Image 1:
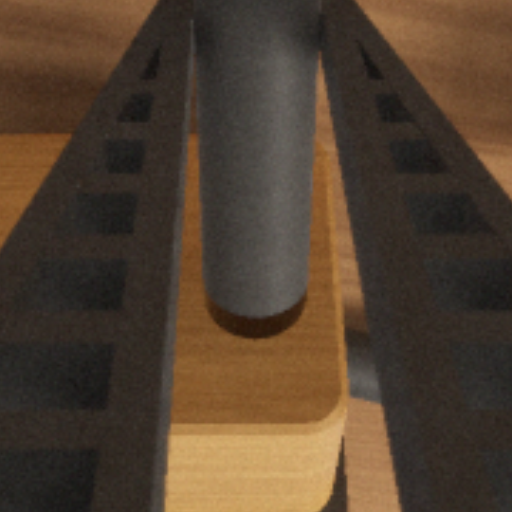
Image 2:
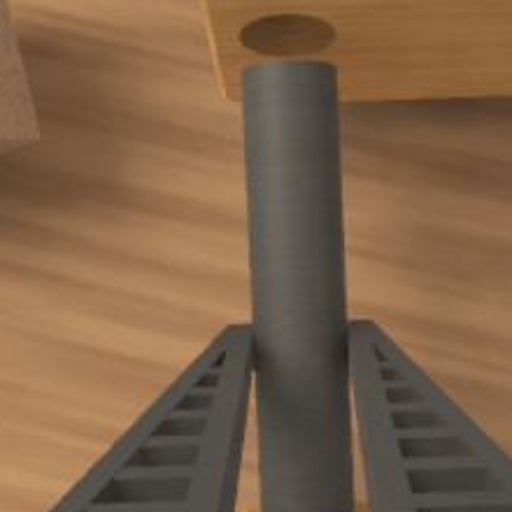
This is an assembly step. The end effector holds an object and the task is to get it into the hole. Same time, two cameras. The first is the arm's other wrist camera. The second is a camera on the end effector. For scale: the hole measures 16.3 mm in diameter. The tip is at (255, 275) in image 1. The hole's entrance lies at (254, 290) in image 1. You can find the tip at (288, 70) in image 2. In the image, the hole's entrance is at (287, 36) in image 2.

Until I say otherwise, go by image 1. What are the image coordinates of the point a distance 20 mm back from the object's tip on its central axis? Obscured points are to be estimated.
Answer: (255, 176)
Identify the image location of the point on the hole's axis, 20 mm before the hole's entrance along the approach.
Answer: (256, 220)
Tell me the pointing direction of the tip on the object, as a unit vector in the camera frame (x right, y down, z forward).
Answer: [0.01, 0.82, 0.58]
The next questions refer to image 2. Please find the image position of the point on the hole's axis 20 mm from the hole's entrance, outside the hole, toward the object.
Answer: (291, 150)
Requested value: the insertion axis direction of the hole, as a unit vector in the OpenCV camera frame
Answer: [-0.04, -0.98, 0.17]
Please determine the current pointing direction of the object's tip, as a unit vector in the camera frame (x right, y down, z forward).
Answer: [-0.04, -1.00, -0.04]
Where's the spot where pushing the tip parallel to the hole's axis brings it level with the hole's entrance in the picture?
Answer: (287, 33)
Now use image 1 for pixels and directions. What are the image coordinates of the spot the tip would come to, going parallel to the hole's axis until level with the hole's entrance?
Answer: (254, 296)
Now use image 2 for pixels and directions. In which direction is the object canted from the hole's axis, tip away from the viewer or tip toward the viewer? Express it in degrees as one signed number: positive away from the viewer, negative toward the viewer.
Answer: -12
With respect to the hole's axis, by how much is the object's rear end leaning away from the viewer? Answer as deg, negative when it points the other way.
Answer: 12
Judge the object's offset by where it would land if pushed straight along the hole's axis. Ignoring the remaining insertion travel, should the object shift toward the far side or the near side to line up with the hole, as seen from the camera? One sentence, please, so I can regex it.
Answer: It should shift toward the far side.
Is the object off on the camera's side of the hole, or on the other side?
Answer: the camera's side
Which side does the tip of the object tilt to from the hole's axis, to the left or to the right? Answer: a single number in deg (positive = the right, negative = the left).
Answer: 0
